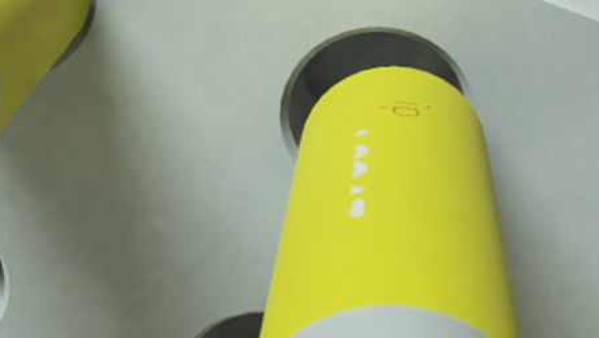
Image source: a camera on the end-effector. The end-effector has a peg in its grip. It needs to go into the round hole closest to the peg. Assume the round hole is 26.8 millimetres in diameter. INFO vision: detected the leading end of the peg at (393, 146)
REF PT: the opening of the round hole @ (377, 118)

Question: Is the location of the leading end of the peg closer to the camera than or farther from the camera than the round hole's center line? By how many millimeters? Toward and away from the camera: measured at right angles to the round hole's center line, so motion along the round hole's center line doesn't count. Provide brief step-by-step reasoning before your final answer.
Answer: Tip at (393, 146), round hole at (377, 118)
Gap along the axis ≈ 5.5 mm
Pushed straight in, it lands at (393, 130)
Its miss has a component of 11.8 px farther from the camera
Scale that way ≈ 6.03 px/mm
Offset = 11.8 / 6.03 = 2.0 mm
=> 2.0 mm farther
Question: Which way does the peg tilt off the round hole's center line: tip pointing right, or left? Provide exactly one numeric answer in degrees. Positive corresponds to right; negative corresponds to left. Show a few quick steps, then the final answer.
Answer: Tip at (393, 146)
30 mm back along its center line: (392, 259)
If it were straight, that would be at (395, 265)
The difference has a component of 3.0 px left
At about 8.55 px/mm, that's 3.0 / 8.55 = 0.4 mm
Its rear end leans asin(0.4 / 30) = 1° that way, so its tip points right
=> +1
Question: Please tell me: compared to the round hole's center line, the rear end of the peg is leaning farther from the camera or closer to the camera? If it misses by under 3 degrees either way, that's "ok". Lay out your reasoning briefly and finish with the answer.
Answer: If it were straight, the peg would be seen about 27° from end-on
It's seen about 26° from end-on
Its rear end leans 27 - 26 = 1° closer to the camera, so its tip points farther from the camera
=> ok
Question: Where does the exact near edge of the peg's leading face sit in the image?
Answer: (393, 74)
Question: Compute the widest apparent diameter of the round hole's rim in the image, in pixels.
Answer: 179
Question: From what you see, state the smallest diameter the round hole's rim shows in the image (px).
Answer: 161
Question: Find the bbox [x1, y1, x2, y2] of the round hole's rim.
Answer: [287, 34, 467, 196]
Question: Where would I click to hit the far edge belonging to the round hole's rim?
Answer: (377, 196)
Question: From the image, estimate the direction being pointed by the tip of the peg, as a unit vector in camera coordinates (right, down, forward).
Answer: [0.01, -0.32, 0.95]
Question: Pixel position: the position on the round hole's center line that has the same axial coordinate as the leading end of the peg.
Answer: (377, 134)
